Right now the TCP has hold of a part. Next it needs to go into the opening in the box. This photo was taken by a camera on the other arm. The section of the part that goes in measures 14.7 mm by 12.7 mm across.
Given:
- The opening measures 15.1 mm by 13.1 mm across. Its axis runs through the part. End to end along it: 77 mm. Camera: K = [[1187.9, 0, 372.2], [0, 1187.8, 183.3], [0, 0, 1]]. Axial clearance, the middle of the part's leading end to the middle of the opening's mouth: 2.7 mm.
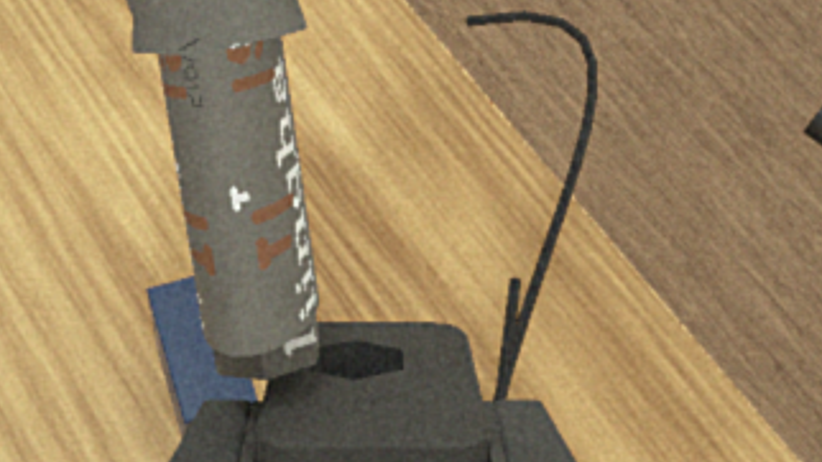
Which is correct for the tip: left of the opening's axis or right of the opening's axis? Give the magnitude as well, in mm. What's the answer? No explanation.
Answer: Left, 11.1 mm

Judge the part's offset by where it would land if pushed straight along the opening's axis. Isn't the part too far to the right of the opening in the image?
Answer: No

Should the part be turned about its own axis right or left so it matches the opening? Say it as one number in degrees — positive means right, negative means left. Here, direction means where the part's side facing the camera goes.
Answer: 0

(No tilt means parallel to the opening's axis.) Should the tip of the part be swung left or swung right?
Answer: It should be swung left.

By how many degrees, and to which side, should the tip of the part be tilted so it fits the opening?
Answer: 7° to the left

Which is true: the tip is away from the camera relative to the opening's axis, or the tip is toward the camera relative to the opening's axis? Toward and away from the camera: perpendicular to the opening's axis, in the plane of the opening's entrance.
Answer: Toward

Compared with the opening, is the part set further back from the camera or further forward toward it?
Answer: Further forward

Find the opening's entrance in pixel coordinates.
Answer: (354, 359)

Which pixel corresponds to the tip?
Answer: (269, 359)

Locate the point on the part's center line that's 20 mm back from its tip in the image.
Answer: (246, 208)

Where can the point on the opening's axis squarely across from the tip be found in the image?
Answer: (354, 340)

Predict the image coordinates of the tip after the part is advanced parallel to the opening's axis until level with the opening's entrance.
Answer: (270, 379)
